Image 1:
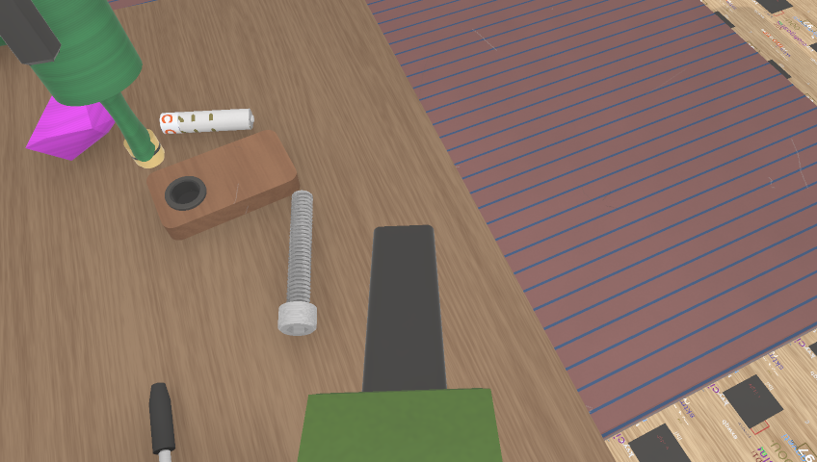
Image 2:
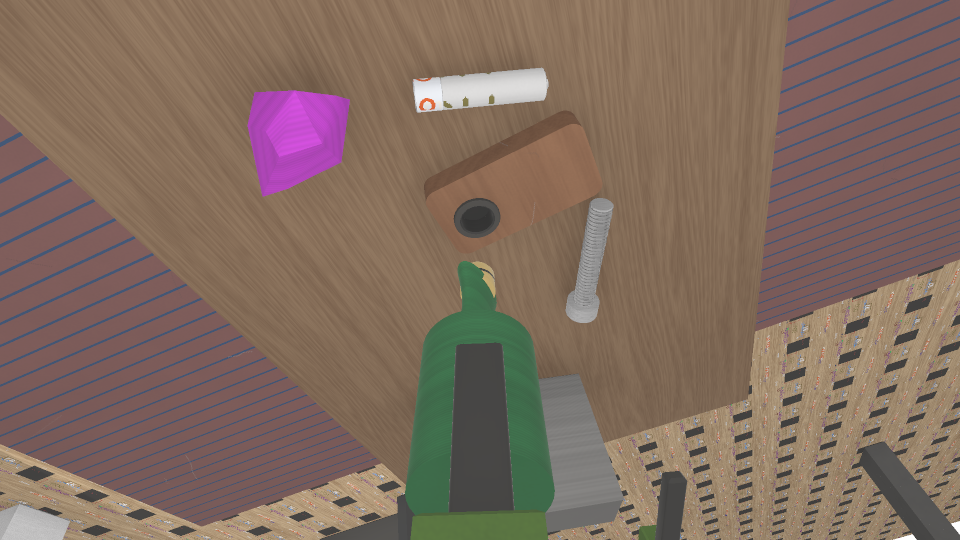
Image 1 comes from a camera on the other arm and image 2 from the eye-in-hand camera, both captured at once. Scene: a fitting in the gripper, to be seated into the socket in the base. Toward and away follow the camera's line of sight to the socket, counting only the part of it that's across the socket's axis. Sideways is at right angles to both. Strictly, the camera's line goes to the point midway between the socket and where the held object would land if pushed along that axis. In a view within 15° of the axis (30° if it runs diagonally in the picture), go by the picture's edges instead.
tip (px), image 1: (152, 160)
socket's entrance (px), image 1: (184, 191)
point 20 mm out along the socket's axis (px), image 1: (169, 164)
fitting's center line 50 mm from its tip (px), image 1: (83, 55)
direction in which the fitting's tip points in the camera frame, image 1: [0.14, 0.63, 0.77]
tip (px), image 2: (477, 273)
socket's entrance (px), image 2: (477, 220)
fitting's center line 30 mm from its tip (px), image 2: (478, 328)
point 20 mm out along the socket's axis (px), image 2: (485, 253)
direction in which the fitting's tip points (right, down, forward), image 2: [-0.01, -0.56, 0.83]
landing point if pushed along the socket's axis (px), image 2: (467, 227)
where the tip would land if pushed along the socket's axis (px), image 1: (174, 197)
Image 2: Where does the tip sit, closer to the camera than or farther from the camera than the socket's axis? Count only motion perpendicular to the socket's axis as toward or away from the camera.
farther
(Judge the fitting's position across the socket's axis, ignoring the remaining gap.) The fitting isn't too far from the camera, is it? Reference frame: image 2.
Yes, it is.
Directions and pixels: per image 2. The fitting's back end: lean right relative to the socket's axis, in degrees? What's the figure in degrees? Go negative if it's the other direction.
-6
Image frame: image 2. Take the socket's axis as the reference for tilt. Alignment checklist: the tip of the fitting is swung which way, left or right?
right
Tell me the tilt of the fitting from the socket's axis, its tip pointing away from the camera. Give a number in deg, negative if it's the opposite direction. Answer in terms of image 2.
10
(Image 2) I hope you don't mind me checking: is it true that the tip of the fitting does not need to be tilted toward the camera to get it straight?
No
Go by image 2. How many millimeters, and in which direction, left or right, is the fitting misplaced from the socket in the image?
4.6 mm, left
